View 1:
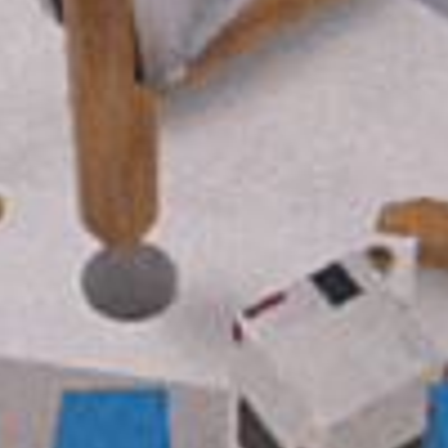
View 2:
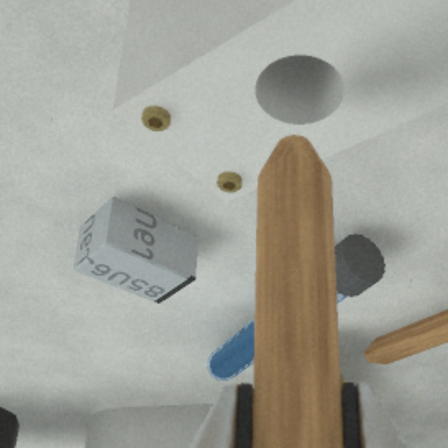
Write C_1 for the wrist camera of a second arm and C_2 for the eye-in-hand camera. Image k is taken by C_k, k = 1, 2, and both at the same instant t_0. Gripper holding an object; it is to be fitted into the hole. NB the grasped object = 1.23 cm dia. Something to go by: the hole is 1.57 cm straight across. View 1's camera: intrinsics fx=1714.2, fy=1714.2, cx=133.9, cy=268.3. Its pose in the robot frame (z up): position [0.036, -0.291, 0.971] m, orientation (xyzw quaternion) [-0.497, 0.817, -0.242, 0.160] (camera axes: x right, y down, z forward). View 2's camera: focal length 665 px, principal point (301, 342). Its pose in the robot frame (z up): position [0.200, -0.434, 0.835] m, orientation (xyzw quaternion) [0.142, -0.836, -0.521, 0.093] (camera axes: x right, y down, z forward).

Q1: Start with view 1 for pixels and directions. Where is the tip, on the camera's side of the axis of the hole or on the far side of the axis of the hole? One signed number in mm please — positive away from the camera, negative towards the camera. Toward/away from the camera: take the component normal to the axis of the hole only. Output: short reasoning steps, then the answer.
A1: View 1: tip at (120, 236), hole at (130, 280)
View 2: tip at (294, 147), hole at (299, 91)
Let g be the gap along the axis, d the offset away from view 1's camera, and s the offset to the right in view 1
s ≈ -1.3 mm
In view 1 it looks 6.7 mm out along the axis: 0.55 g + 0.84 d = 6.7
In view 2 it looks 8.8 mm out along the axis: 0.69 g - 0.51 d - 0.52 s = 8.8
Solving: g = 11.9 mm, d = 0.2 mm
Final answer: 0.2
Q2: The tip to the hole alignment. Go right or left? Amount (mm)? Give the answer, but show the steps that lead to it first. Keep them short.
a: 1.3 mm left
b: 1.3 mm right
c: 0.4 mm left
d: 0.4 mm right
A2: Tip at (120, 236), hole at (130, 280)
Gap along the axis ≈ 12.0 mm
Pushed straight in, it lands at (122, 280)
Its miss has a component of 8.2 px left
Scale that way ≈ 6.32 px/mm
Offset = 8.2 / 6.32 = 1.3 mm
Final answer: b
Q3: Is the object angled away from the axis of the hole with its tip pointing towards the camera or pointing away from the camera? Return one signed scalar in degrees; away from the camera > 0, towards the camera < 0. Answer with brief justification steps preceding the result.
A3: If it were straight, the object would be seen about 35° from end-on
It's seen about 35° from end-on
Its rear end leans 35 - 35 = 0°
Final answer: 0
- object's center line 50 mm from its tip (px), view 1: (110, 15)
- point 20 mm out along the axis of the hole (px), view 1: (127, 206)
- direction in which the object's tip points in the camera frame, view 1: [0.02, 0.55, 0.83]
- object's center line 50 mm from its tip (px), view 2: (297, 430)
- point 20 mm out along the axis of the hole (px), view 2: (300, 181)
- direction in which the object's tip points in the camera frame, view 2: [-0.01, -0.90, 0.44]
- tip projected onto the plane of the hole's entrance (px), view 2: (294, 95)
